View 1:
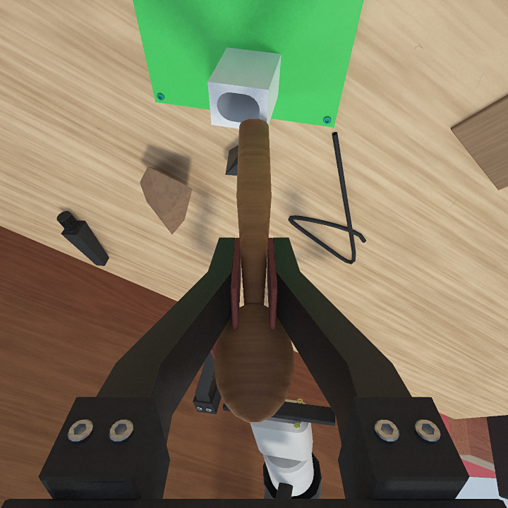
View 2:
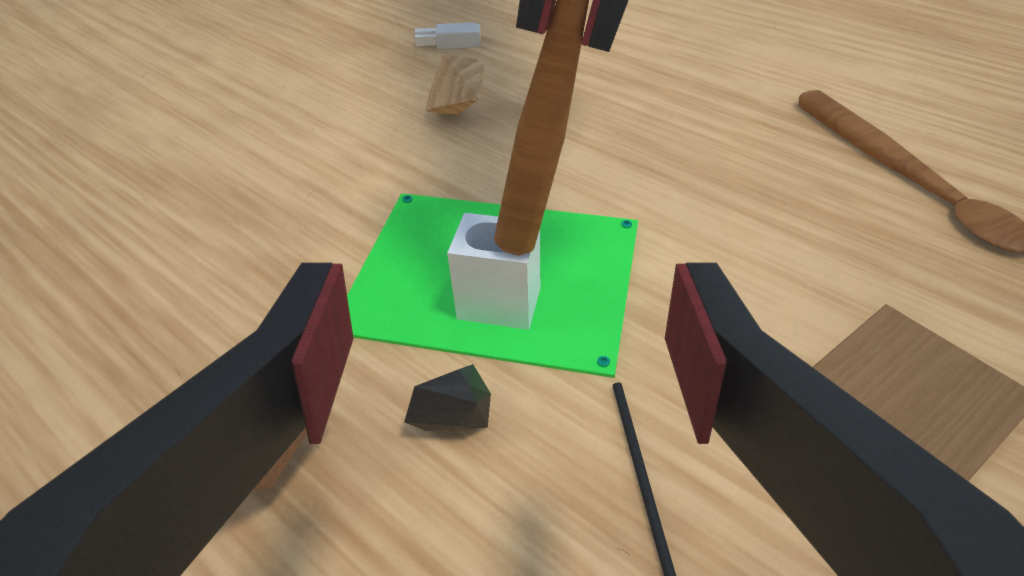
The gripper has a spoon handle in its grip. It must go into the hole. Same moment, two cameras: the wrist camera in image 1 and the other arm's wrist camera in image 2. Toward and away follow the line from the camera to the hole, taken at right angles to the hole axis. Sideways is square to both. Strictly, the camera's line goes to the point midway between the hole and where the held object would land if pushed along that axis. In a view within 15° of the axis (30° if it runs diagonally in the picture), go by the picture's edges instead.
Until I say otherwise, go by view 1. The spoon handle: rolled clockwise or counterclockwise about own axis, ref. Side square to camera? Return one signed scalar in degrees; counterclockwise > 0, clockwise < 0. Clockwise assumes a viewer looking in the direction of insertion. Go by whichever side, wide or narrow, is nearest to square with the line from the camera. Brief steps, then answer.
Across its leading end, its midline runs from (245, 123) to (262, 123)
Square to the camera, that would run from (245, 123) to (262, 123)
So it's rolled about 0°
=> 0

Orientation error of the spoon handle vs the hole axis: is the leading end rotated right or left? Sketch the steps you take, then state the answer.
Leading end at (254, 123)
50 mm back along its center line: (254, 184)
If it were straight, that would be at (232, 182)
The difference has a component of 20.7 px right
At about 2.05 px/mm, that's 20.7 / 2.05 = 10.1 mm
Its rear end leans asin(10.1 / 50) = 12° that way, so its leading end points left
=> left

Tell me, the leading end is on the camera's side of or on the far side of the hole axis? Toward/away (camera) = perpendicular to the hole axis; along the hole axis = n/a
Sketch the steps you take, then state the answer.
View 1: leading end at (254, 123), hole at (238, 108)
View 2: leading end at (512, 249), hole at (494, 236)
Let g be the gap along the axis, d the offset away from view 1's camera, and s the offset to the right in view 1
s ≈ 11.3 mm
In view 1 it looks 3.3 mm out along the axis: 0.57 g + 0.82 d - 0.04 s = 3.3
In view 2 it looks -5.4 mm out along the axis: 0.75 g - 0.54 d - 0.38 s = -5.4
Solving: g = 1.2 mm, d = 3.7 mm
=> far side

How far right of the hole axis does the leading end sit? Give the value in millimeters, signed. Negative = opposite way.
+11.3
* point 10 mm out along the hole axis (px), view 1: (233, 118)
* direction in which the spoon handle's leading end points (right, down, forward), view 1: [0.00, -0.82, 0.58]
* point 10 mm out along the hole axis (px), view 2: (493, 218)
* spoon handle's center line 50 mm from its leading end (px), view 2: (536, 150)
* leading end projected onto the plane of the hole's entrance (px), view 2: (512, 251)
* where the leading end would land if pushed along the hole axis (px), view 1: (254, 122)

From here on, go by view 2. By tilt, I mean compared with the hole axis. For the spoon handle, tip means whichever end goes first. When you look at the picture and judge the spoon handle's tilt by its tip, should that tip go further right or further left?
The tip should go further right.

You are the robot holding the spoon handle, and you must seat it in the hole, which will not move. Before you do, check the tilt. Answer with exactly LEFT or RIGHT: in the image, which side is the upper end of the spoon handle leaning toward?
RIGHT
